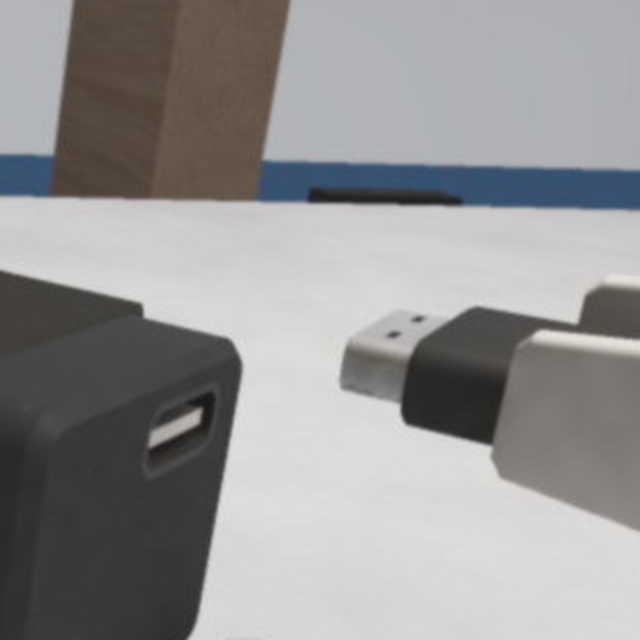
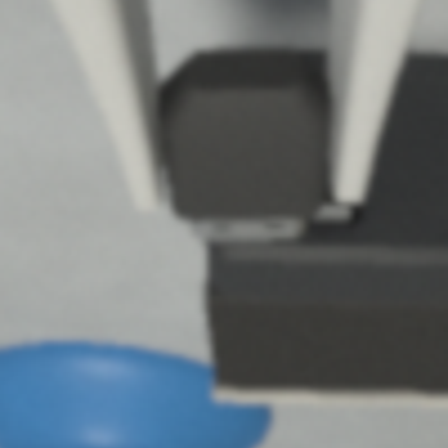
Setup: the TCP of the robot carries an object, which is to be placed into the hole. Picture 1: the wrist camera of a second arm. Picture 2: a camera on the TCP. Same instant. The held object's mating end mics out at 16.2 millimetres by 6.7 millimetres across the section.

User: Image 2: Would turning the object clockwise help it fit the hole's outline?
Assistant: Yes.

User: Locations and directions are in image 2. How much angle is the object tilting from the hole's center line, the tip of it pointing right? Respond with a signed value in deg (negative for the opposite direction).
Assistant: -1

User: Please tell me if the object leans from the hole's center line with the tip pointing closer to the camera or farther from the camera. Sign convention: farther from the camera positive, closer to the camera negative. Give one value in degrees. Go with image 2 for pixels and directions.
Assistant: 1

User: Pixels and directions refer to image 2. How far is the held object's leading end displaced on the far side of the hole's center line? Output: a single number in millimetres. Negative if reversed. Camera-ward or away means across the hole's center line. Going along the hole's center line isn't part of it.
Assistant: -12

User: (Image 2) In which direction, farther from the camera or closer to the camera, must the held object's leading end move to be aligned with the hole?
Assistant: farther

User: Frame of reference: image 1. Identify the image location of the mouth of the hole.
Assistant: (182, 429)

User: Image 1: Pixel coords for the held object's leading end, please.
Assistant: (369, 348)

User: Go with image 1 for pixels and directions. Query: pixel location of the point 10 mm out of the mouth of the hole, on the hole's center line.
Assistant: (263, 453)

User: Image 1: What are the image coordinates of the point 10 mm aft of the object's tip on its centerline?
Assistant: (463, 368)

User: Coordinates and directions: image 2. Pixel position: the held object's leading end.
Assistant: (247, 219)

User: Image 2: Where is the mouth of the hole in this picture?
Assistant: (310, 208)

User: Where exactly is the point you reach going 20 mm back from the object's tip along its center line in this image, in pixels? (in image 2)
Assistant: (246, 138)

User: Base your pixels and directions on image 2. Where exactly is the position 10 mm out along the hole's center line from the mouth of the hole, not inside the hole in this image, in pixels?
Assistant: (311, 173)

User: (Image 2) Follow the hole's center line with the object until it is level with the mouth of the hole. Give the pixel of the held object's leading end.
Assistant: (250, 274)

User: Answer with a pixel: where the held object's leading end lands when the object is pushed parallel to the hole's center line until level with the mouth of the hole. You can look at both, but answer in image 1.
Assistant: (232, 317)
